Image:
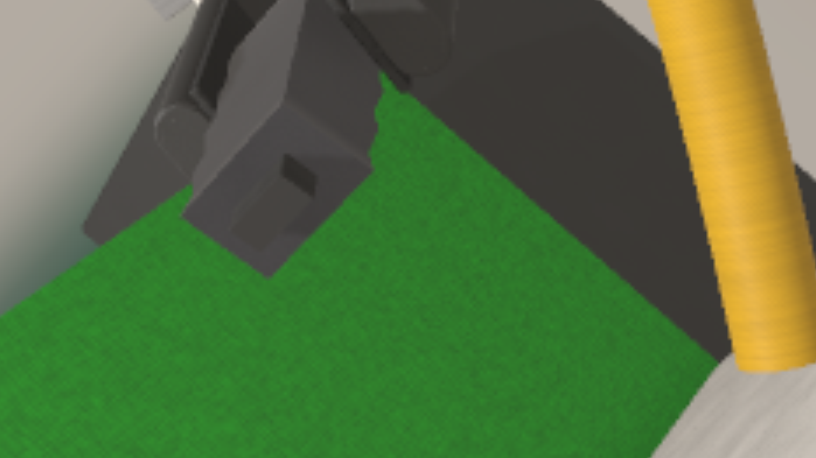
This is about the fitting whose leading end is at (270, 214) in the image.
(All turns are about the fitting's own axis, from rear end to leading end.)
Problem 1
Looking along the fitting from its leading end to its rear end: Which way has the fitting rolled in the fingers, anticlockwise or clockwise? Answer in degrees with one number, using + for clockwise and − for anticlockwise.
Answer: -14
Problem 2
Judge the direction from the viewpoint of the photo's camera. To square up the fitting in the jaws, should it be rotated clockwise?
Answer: Yes
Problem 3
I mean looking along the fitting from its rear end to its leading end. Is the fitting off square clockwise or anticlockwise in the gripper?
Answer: Clockwise
